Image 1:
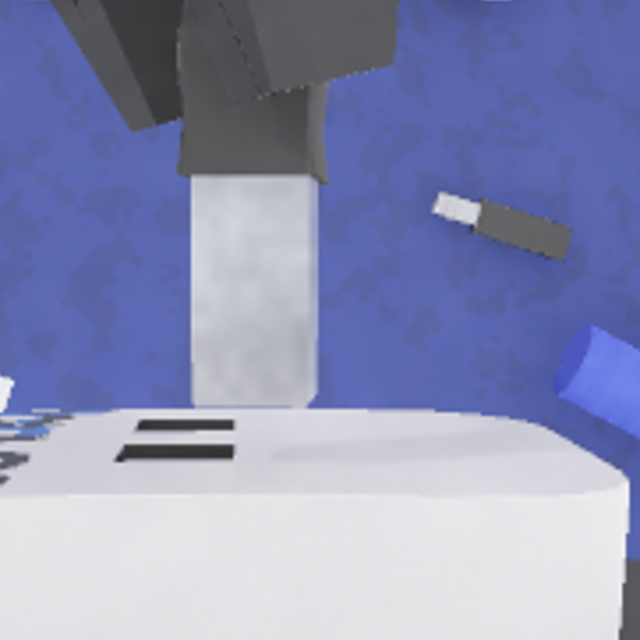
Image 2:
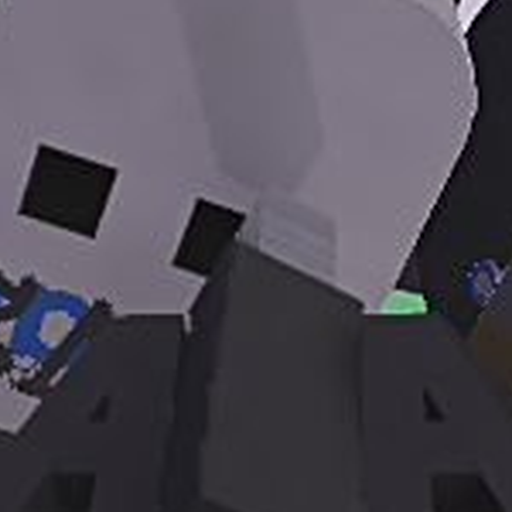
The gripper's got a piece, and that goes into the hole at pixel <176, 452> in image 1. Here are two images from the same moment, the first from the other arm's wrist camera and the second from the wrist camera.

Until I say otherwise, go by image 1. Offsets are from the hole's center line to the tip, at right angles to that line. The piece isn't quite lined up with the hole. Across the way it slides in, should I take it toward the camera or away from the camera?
away
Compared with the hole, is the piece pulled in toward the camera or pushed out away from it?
Pulled in
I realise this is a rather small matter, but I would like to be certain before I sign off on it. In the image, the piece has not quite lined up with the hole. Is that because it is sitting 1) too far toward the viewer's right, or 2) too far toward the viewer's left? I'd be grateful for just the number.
1
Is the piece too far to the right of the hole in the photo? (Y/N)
Y
